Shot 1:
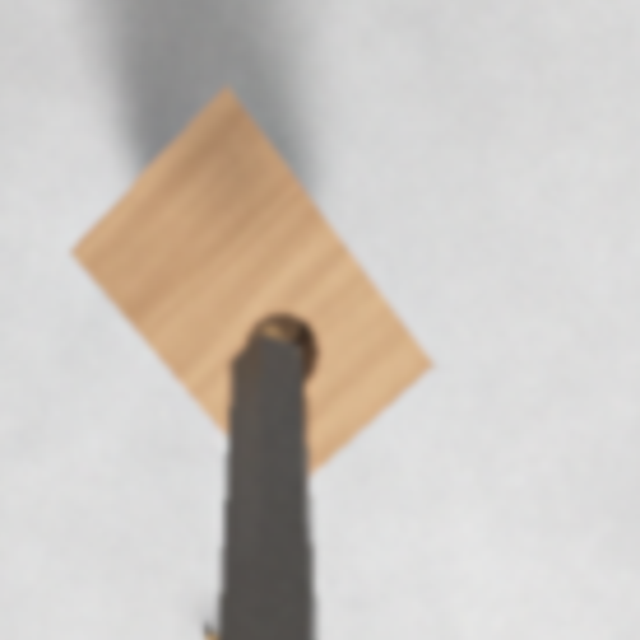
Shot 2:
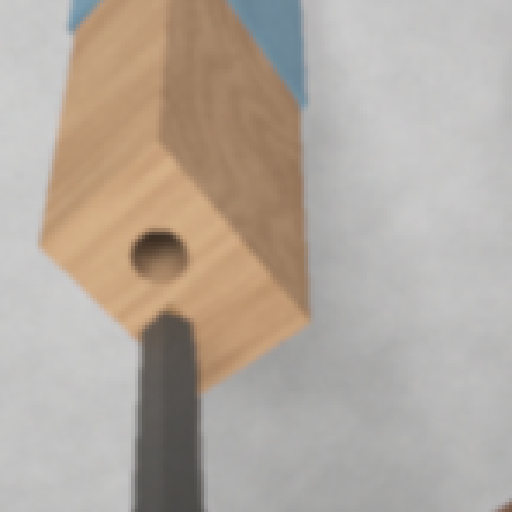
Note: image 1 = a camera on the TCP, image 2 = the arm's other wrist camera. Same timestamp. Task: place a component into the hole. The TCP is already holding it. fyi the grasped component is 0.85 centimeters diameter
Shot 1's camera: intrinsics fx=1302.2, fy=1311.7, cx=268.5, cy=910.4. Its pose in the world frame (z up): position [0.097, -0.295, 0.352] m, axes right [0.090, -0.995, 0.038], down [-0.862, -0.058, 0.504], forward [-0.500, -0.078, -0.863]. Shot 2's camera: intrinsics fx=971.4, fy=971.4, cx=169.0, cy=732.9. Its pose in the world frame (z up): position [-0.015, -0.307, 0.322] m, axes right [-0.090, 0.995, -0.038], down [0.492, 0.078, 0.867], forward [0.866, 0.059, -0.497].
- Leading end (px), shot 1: (268, 326)
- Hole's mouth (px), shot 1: (281, 354)
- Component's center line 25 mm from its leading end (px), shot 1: (268, 428)
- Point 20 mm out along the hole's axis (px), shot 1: (290, 380)
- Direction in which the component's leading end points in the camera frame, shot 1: [0.00, -0.71, 0.70]
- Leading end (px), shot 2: (169, 305)
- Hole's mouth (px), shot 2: (159, 257)
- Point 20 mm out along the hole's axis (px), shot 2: (153, 345)
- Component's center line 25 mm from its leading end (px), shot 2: (169, 381)
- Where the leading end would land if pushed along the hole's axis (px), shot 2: (171, 279)
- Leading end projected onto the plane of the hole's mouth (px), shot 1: (266, 320)
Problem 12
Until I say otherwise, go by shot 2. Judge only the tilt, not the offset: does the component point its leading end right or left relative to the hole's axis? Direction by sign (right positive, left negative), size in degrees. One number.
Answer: -1
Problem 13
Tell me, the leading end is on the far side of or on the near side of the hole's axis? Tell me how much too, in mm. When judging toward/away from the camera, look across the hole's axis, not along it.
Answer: 3.5 mm to the far side
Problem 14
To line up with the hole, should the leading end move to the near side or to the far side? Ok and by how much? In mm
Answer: 3.5 mm to the near side
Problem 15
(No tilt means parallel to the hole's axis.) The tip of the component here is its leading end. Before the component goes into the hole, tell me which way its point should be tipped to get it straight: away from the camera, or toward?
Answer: Toward
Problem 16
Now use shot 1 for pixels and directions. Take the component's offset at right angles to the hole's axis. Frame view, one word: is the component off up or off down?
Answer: up
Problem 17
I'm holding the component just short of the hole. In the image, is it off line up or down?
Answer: up
